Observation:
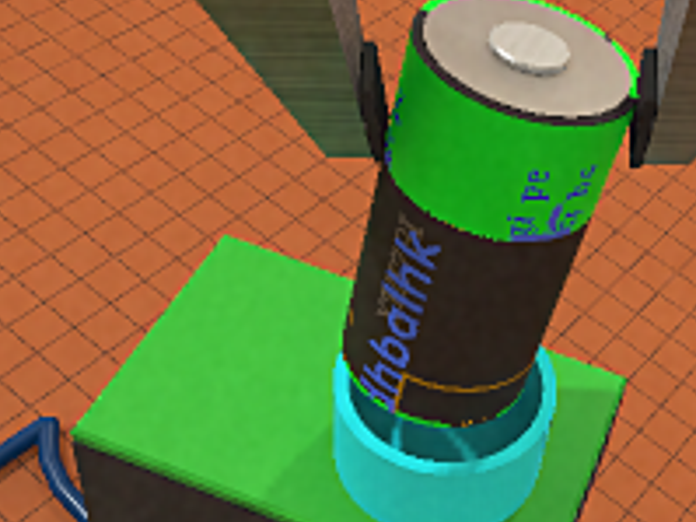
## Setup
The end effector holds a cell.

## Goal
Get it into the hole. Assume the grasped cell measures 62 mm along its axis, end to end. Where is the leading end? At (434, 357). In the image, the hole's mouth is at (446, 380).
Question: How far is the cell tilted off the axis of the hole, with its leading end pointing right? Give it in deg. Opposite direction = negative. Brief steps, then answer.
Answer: Leading end at (434, 357)
50 mm back along its center line: (508, 119)
If it were straight, that would be at (457, 134)
The difference has a component of 49.6 px right
At about 7.03 px/mm, that's 49.6 / 7.03 = 7.1 mm
Its back end leans asin(7.1 / 50) = 8° that way, so its leading end points left
Answer: -8
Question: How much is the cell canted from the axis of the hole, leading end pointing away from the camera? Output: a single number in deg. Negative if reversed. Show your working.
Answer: Leading end at (434, 357)
50 mm back along its center line: (508, 119)
If it were straight, that would be at (457, 134)
The difference has a component of 25.8 px farther from the camera
At about 4.56 px/mm, that's 25.8 / 4.56 = 5.7 mm
Its back end leans asin(5.7 / 50) = 7° that way, so its leading end points closer to the camera
Answer: -7
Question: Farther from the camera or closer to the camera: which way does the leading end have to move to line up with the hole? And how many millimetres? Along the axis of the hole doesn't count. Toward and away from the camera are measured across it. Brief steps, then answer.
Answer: Leading end at (434, 357), hole at (446, 380)
Gap along the axis ≈ 2.9 mm
Pushed straight in, it lands at (433, 367)
Its miss has a component of 11.9 px farther from the camera
Scale that way ≈ 4.46 px/mm
Offset = 11.9 / 4.46 = 2.7 mm
Answer: 2.7 mm closer
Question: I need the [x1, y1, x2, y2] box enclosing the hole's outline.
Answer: [347, 306, 543, 462]
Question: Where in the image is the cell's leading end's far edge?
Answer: (440, 294)
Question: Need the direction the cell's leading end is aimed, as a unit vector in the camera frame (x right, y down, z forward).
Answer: [-0.26, 0.68, 0.69]
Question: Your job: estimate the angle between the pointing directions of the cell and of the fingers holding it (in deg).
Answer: 30
